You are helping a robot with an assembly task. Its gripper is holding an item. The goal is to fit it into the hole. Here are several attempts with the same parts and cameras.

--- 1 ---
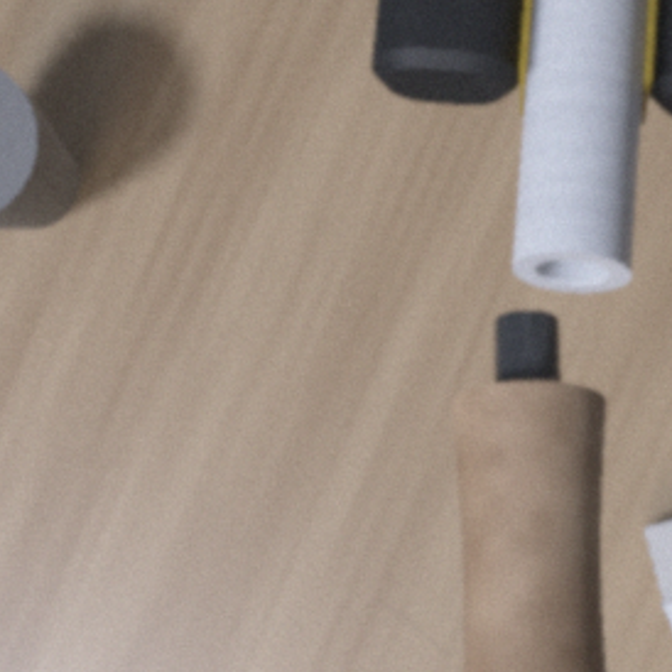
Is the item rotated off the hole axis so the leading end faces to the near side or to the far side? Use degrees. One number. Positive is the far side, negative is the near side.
0
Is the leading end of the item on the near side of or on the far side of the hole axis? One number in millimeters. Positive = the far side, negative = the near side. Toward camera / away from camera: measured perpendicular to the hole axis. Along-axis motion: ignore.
+6.7
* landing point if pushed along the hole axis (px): [528, 296]

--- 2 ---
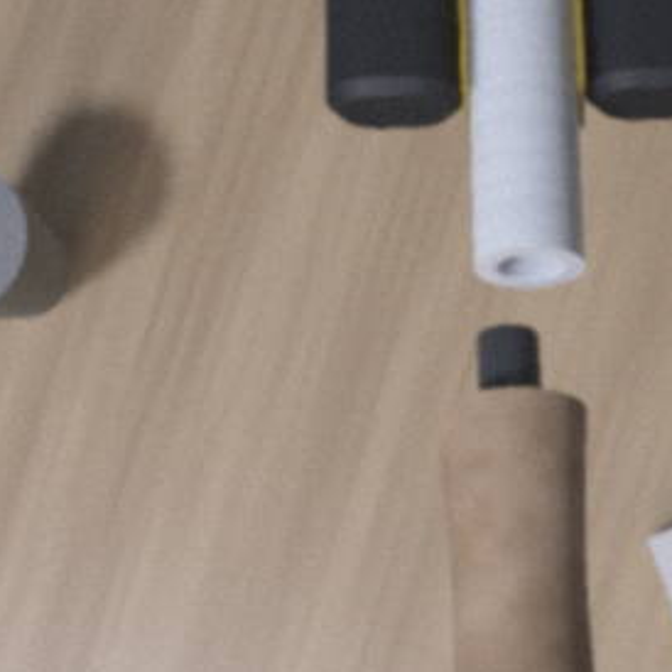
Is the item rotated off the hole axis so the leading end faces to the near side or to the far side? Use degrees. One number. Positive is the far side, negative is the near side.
+3
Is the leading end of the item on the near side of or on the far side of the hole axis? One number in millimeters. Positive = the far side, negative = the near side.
-0.3
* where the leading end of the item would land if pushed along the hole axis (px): [505, 267]

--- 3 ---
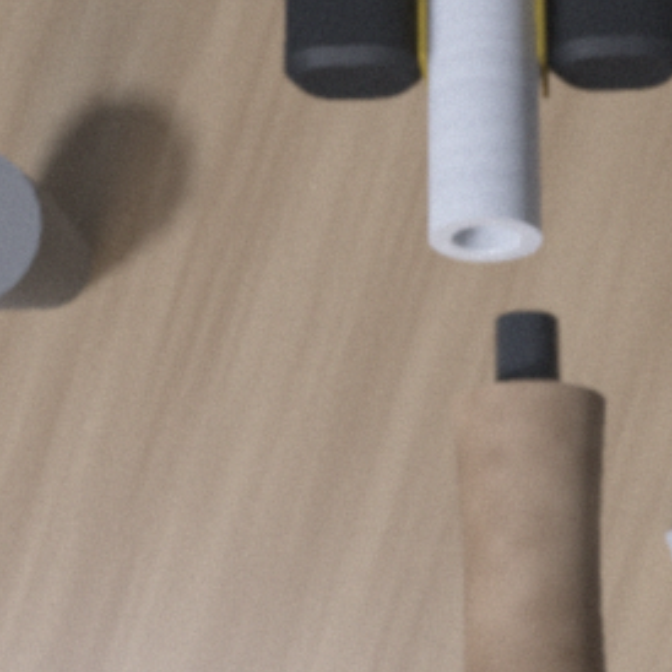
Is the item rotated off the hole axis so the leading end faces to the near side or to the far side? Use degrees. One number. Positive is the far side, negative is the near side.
-2
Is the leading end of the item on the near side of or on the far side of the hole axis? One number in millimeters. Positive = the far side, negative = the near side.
-0.8
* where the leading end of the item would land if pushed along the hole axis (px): [525, 236]

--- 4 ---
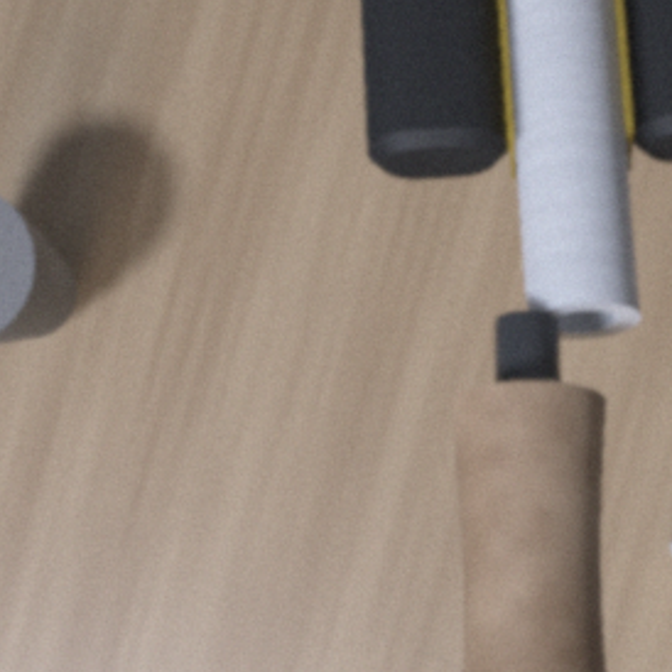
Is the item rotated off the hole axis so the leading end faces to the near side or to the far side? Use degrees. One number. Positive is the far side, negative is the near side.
0
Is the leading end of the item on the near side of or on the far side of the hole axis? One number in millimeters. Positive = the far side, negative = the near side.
-2.4
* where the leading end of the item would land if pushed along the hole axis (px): [526, 316]

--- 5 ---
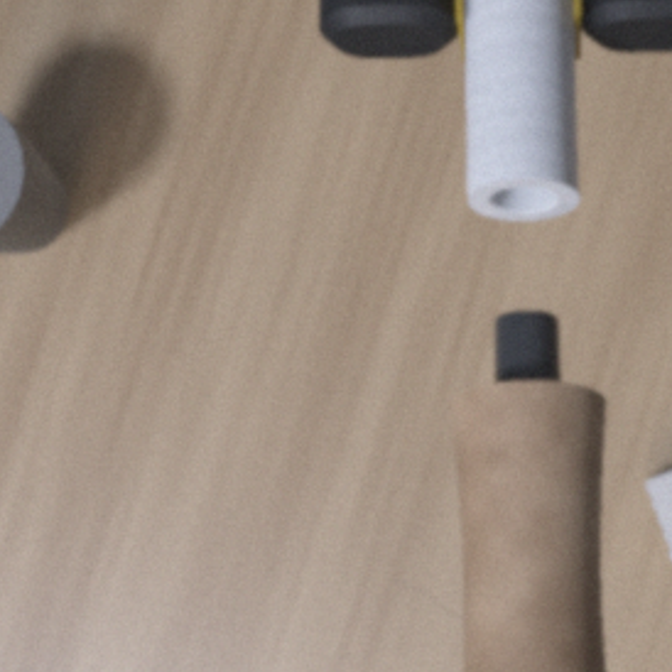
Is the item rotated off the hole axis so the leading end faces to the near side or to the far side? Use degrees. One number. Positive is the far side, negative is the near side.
0
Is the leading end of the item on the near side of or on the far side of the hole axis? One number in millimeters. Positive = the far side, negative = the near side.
-1.8
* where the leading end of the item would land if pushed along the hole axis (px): [523, 192]

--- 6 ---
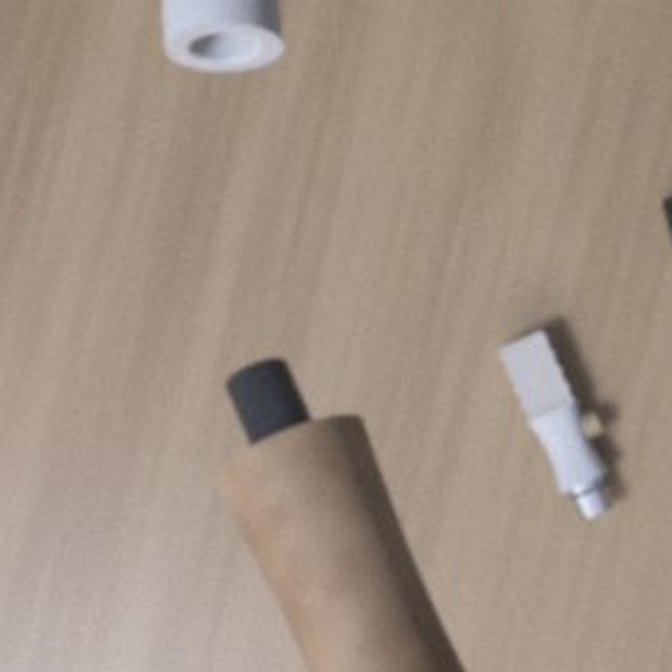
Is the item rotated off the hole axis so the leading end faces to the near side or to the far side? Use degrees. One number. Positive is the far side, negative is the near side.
+5
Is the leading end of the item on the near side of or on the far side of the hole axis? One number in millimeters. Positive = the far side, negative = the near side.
+3.7
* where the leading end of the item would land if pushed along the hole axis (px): [236, 65]

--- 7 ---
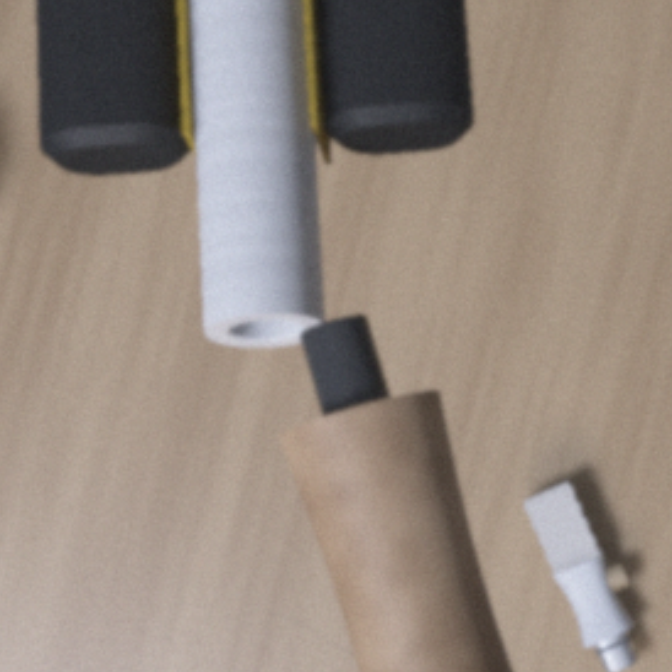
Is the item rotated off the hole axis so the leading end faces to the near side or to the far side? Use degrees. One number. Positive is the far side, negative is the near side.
-8
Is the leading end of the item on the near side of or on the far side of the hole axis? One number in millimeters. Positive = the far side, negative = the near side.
-6.0
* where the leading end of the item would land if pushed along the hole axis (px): [331, 306]

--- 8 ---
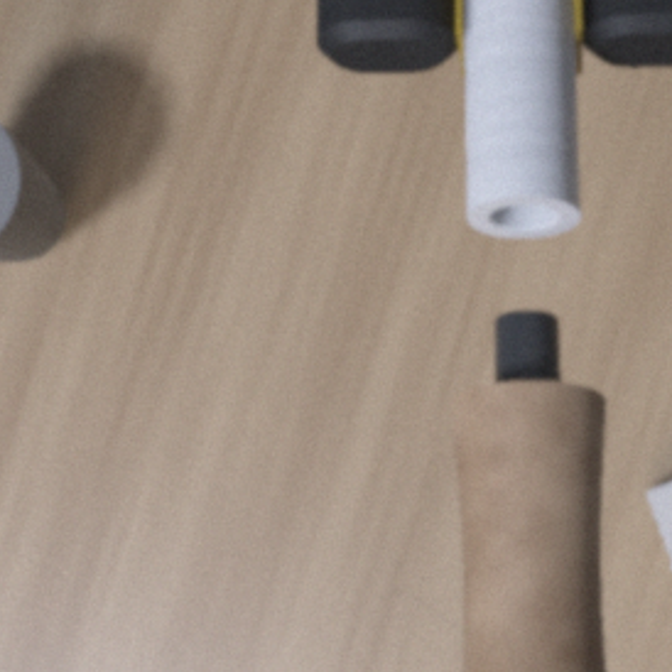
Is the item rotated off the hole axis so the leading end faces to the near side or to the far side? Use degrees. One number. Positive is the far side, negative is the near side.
0
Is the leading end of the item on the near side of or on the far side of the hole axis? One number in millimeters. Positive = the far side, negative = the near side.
0.0
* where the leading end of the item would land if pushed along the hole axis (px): [524, 218]
